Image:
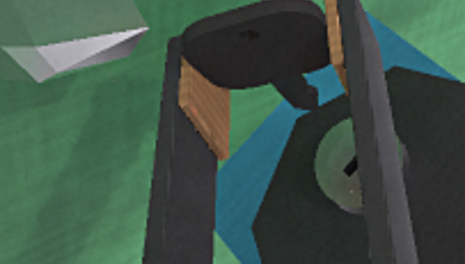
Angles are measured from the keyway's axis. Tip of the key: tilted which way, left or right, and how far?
4° to the left
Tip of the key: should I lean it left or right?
Right.
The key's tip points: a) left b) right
a
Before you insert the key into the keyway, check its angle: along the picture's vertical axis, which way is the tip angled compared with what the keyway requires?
Up
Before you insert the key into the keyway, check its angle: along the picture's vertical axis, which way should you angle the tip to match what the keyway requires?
Down
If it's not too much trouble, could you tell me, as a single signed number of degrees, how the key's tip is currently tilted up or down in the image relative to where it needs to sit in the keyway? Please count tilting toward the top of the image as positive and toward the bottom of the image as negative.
+4°
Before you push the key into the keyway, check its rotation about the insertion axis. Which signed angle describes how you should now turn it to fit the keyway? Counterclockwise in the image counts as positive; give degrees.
+35°
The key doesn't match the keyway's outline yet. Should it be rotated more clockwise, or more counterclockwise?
It should be rotated more counterclockwise.
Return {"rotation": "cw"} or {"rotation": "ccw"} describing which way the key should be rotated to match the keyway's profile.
{"rotation": "ccw"}
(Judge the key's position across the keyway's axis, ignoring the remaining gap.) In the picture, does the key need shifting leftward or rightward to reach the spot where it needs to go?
It needs shifting rightward.
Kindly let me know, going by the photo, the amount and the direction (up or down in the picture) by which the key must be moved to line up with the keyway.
Down, 8 mm
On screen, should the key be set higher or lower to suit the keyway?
lower
